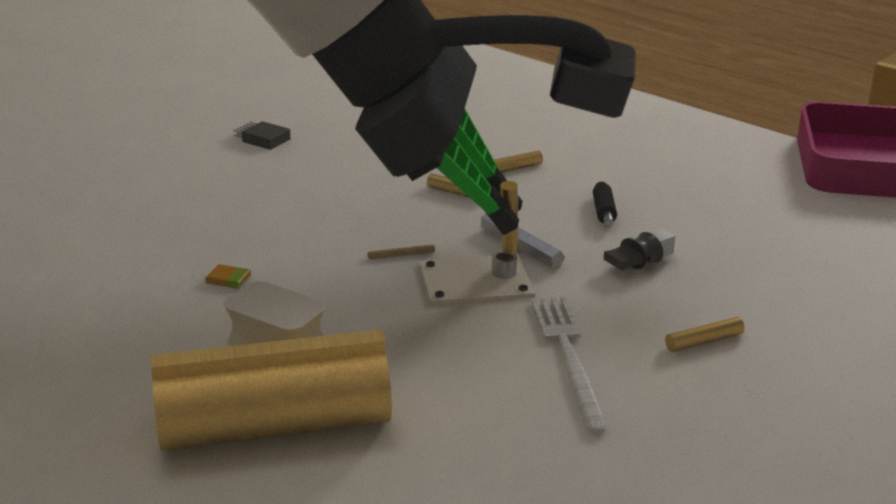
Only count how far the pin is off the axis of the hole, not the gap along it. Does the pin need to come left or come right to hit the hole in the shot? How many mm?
Left, 3.1 mm
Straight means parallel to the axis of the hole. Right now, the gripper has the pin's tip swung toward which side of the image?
Right
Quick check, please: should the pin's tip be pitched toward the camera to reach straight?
Yes
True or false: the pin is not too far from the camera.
False
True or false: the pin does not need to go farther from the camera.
True
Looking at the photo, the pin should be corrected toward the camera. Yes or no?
Yes
